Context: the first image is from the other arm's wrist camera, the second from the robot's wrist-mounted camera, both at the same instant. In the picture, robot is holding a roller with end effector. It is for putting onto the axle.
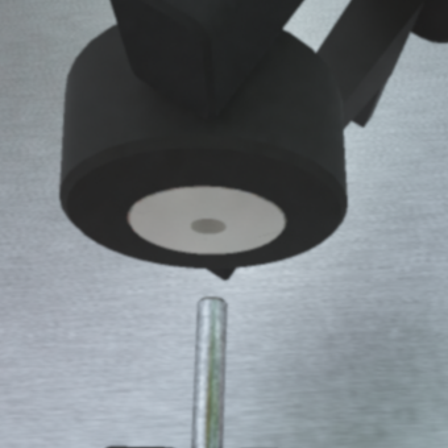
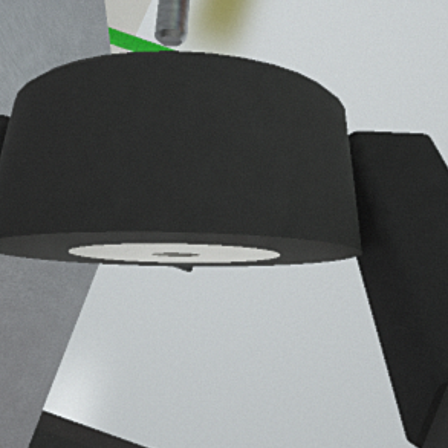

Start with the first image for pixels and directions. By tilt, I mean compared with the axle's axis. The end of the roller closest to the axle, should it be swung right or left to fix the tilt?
It should be swung left.
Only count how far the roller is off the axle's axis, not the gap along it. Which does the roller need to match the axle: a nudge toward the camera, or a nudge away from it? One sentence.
It needs a nudge away from the camera.
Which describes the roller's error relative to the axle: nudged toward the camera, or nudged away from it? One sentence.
It's nudged toward the camera.
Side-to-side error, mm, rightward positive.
-0.9 mm
